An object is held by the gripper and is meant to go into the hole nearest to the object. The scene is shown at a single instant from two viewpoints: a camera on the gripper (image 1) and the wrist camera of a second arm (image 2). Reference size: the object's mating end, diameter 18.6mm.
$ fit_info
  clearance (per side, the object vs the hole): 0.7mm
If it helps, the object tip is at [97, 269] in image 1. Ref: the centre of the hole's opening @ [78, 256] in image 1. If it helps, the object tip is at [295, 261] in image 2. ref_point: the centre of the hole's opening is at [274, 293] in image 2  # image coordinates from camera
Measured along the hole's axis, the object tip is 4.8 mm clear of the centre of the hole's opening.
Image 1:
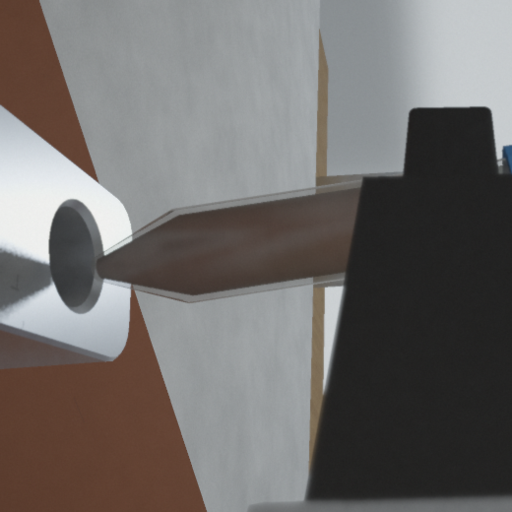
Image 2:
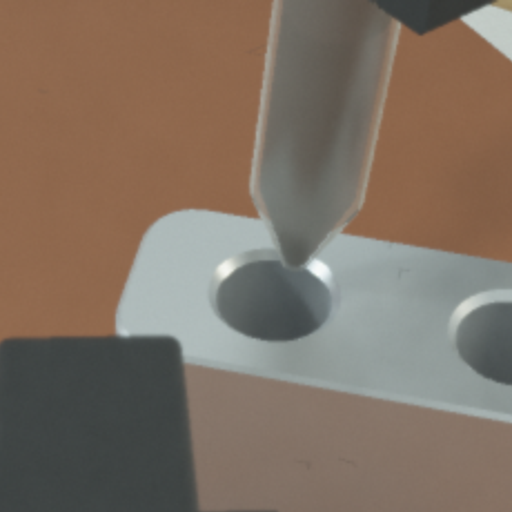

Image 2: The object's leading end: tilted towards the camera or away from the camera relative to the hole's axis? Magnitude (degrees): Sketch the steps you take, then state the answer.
If it were straight, the object would be seen about 48° from end-on
It's seen about 43° from end-on
Its rear end leans 48 - 43 = 5° towards the camera, so its leading end points away from the camera
Answer: 5° away

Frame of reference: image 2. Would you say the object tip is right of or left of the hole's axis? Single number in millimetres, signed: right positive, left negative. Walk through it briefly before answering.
Leading end at [295, 261], hole at [274, 293]
Gap along the axis ≈ 4.8 mm
Pushed straight in, it lands at [292, 282]
Its miss has a component of 17.0 px right
Scale that way ≈ 5.83 px/mm
Offset = 17.0 / 5.83 = 2.9 mm
Answer: 2.9

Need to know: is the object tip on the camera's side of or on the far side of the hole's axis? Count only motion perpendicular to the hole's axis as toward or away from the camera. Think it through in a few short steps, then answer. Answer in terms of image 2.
Image 2: leading end at [295, 261], hole at [274, 293]
Image 1: leading end at [97, 269], hole at [78, 256]
Let g be the gap along the axis, d the offset away from image 2's camera, and s the offset to the right in image 2
s ≈ 2.9 mm
In image 2 it looks 5.7 mm out along the axis: 0.73 g + 0.69 d = 5.7
In image 1 it looks 2.7 mm across the axis (down is positive): 0.98 d - 0.18 s = 2.7
Solving: g = 4.7 mm, d = 3.3 mm
Answer: far side

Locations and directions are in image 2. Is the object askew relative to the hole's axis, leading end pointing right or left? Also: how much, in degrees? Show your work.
Leading end at [295, 261]
50 mm back along its center line: [335, 21]
If it were straight, that would be at [322, 2]
The difference has a component of 14.4 px right
At about 6.91 px/mm, that's 14.4 / 6.91 = 2.1 mm
Its rear end leans asin(2.1 / 50) = 2° that way, so its leading end points left
Answer: 2° left
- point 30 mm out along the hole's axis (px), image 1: [233, 246]
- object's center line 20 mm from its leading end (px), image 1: [200, 253]
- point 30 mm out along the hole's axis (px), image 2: [288, 152]
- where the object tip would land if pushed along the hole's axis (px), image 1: [71, 270]
